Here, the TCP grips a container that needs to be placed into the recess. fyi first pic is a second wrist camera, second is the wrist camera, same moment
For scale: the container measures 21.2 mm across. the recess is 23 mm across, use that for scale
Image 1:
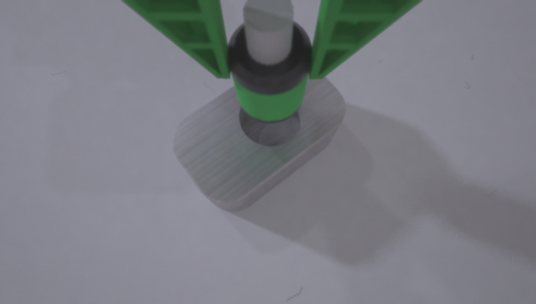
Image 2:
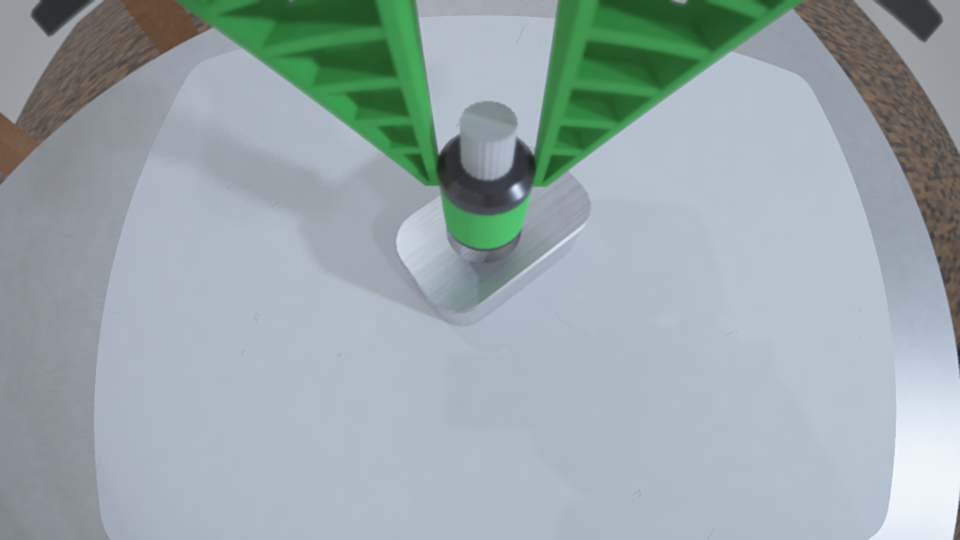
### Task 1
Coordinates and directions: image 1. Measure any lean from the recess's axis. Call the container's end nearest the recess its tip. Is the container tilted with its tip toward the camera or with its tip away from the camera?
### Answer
It's tilted 2° with its tip away from the camera.
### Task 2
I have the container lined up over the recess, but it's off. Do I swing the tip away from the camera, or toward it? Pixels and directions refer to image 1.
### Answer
Toward the camera.
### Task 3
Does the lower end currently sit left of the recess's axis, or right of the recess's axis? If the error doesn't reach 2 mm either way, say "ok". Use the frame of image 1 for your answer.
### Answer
ok
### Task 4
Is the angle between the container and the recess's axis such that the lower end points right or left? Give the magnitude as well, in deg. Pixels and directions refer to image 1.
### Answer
right, 1°
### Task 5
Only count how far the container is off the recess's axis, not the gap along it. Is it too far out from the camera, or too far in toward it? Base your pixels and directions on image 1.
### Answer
Too far out from the camera, 2.3 mm.
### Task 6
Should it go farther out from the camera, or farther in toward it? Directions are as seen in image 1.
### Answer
Farther in toward the camera, 2.3 mm.
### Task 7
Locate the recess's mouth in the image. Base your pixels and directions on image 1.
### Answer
[270, 115]
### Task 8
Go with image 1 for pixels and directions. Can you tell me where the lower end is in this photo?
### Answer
[270, 95]
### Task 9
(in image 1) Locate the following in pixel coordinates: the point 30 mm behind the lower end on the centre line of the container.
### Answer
[269, 38]
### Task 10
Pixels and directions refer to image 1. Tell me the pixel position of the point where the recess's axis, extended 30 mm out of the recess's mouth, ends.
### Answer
[271, 69]
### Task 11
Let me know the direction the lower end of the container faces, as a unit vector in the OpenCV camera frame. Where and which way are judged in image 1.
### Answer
[0.03, 0.27, 0.96]
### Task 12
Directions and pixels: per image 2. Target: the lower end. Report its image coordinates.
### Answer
[484, 218]
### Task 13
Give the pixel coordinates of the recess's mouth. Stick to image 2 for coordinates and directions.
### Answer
[483, 227]
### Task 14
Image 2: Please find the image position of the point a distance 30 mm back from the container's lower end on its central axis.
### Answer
[487, 150]
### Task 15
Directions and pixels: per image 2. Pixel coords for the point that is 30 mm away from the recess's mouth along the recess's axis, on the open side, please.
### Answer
[483, 173]
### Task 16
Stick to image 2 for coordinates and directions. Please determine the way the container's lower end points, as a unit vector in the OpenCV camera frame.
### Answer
[-0.01, 0.33, 0.94]
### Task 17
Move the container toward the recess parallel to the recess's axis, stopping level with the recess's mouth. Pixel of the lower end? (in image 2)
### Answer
[484, 234]
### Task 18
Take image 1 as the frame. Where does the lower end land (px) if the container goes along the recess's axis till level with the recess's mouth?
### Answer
[270, 109]
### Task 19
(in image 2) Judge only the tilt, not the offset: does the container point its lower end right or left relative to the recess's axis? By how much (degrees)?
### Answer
left, 1°
